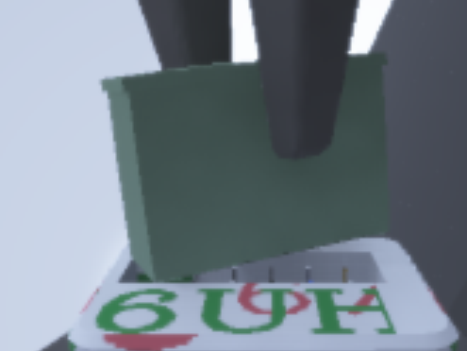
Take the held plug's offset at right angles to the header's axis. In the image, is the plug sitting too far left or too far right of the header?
Right
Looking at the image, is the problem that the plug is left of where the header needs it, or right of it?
It's right of it.
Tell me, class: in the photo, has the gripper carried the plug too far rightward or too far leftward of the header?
It has carried it too far rightward.
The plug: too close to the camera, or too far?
Too far
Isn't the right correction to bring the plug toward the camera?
Yes
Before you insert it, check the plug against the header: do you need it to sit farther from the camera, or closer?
Closer
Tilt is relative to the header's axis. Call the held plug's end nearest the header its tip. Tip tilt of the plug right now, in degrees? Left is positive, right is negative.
-5°
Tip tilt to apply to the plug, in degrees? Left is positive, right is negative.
+5°
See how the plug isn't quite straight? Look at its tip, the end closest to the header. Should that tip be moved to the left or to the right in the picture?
Left
